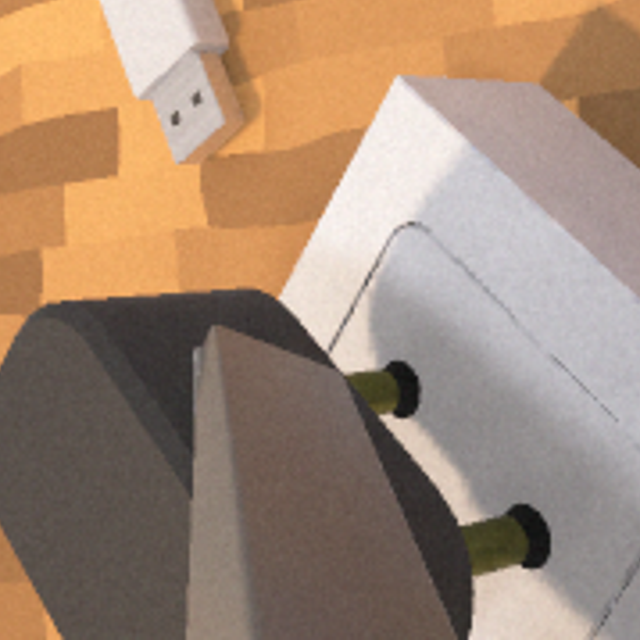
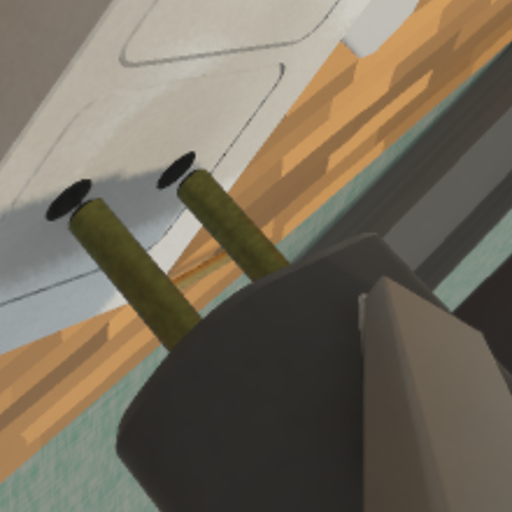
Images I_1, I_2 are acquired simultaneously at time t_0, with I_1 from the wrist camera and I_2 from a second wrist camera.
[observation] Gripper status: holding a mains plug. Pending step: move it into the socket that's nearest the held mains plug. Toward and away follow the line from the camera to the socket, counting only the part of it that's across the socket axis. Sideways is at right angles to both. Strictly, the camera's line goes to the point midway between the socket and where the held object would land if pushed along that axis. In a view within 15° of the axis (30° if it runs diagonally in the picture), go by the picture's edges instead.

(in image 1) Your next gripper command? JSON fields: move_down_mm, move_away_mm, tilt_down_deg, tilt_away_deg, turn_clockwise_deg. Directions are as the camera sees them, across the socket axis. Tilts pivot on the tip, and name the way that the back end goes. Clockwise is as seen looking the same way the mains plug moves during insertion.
{"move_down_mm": 0.0, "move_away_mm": -0.4, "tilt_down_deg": 0, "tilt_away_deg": 0, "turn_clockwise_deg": 0}
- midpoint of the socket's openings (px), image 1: [460, 459]
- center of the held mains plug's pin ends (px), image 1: [445, 462]
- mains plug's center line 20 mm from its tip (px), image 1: [305, 490]
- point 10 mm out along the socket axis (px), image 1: [394, 473]
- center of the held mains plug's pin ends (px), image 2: [139, 194]
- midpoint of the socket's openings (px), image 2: [125, 184]
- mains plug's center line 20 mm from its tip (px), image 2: [262, 337]
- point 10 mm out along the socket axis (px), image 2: [184, 253]
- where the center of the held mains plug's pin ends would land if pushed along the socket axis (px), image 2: [128, 182]
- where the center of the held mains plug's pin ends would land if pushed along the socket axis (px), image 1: [457, 459]
